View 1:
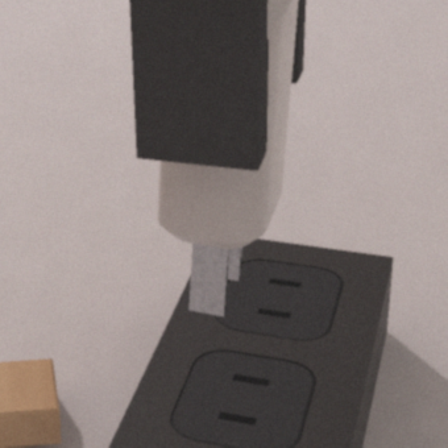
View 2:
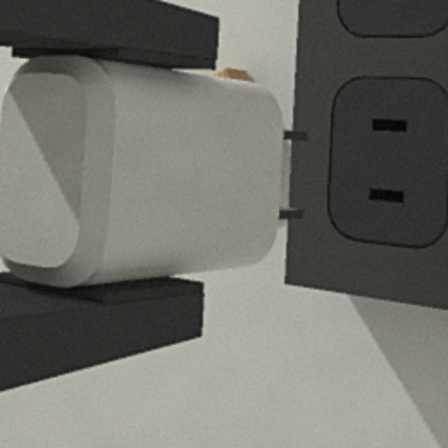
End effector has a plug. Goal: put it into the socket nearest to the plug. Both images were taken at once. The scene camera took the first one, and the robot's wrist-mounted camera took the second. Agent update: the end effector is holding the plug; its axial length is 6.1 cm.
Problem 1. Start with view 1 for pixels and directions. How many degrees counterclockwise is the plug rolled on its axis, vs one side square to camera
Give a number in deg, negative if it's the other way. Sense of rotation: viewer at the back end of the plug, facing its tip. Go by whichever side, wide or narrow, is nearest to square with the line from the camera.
-11

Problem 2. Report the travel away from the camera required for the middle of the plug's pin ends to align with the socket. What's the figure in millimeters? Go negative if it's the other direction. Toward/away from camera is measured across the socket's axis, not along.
1.8

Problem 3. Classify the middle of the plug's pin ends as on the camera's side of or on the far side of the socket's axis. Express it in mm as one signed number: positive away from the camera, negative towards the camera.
-1.8

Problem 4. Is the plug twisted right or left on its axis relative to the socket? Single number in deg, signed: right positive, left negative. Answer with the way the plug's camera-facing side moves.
0

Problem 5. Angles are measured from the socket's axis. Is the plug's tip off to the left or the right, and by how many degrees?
The left, 2°

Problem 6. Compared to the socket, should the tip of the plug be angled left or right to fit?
Right.
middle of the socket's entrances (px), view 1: [244, 398]
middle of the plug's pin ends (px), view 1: [214, 295]
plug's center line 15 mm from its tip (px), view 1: [219, 223]
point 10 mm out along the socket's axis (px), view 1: [245, 355]
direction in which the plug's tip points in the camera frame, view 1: [0.01, 0.90, 0.43]
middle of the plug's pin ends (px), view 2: [290, 173]
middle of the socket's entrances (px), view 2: [388, 160]
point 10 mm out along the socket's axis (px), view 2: [361, 159]
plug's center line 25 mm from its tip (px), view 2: [205, 172]
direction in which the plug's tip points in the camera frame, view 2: [0.59, 0.11, 0.80]
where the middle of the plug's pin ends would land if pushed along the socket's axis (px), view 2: [360, 174]
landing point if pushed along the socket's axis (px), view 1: [212, 402]
